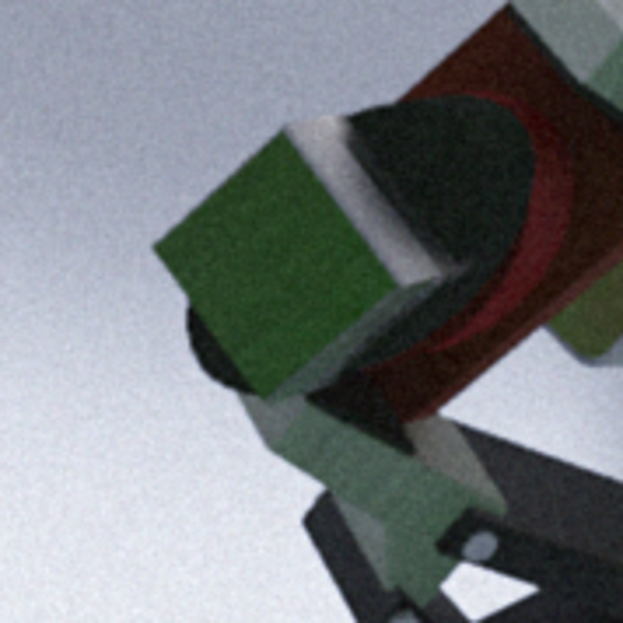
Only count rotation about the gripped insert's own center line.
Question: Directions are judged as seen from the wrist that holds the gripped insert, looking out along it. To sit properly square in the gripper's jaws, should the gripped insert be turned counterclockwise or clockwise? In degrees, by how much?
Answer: 10° clockwise
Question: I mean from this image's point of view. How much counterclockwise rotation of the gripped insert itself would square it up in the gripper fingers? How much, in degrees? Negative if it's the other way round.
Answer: 10
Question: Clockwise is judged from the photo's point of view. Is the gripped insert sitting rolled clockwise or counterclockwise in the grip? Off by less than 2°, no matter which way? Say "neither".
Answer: Clockwise
